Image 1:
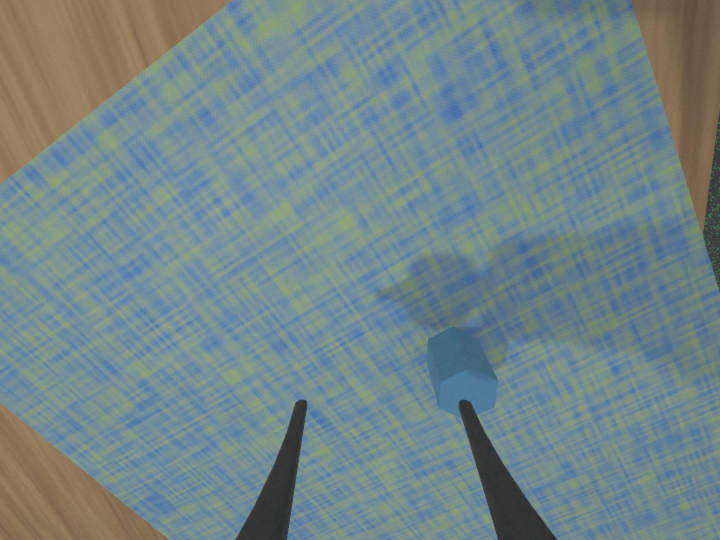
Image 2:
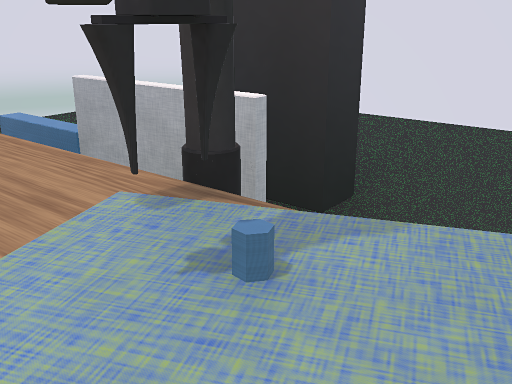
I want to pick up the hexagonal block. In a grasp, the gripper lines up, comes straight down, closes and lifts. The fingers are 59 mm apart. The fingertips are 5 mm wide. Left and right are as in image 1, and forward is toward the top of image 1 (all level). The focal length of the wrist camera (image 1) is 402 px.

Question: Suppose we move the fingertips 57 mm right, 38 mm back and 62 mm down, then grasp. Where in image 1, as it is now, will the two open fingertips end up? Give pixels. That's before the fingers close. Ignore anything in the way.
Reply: (423, 380) and (527, 381)

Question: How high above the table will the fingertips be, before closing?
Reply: 32 mm

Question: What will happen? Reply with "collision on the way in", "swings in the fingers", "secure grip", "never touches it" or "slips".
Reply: secure grip

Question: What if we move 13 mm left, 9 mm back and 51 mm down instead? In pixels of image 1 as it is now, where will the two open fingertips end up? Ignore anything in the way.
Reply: (294, 348) and (408, 348)

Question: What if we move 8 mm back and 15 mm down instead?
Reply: (312, 393) and (448, 393)
